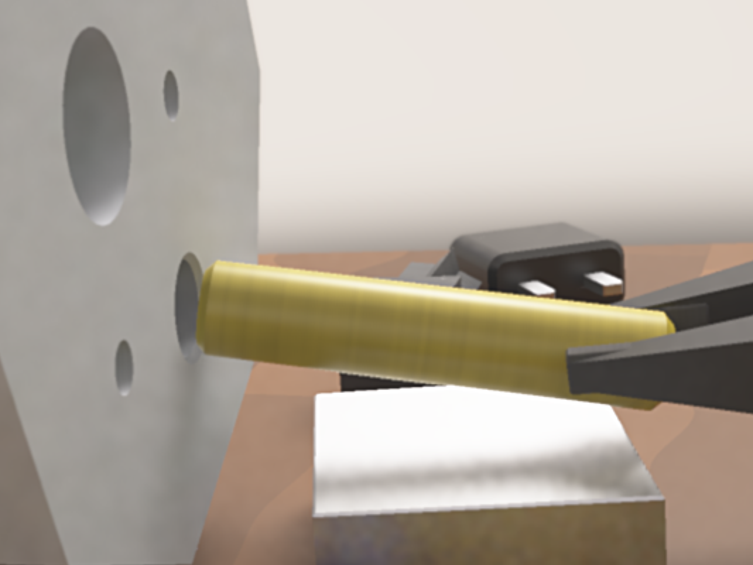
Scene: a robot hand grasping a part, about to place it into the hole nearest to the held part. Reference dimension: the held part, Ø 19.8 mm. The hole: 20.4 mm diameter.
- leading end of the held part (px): x=202, y=306
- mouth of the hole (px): x=191, y=308
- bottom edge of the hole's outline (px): x=192, y=357
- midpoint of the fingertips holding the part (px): x=569, y=351
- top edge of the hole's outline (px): x=190, y=259
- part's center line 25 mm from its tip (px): x=322, y=321
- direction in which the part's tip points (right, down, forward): [-0.98, -0.12, 0.17]
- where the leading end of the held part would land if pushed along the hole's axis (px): x=192, y=307
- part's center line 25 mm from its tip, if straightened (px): x=320, y=304

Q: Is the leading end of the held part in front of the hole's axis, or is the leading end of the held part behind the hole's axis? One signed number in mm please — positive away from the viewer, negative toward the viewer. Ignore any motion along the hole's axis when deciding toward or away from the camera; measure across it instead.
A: 1

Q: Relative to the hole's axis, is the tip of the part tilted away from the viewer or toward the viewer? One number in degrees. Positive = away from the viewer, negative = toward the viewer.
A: -11

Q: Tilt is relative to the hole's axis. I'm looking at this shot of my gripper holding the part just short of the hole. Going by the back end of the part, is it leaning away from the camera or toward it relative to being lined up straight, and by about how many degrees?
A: Away from the camera, 11°

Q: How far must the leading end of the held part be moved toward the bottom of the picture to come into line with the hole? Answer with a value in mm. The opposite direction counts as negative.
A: 0

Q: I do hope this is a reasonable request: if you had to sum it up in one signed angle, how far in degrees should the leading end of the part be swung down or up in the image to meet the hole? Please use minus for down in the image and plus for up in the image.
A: -8°

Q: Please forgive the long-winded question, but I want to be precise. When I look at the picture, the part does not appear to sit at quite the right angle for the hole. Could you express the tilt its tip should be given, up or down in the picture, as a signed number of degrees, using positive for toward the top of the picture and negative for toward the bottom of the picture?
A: -8°
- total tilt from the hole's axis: 13°
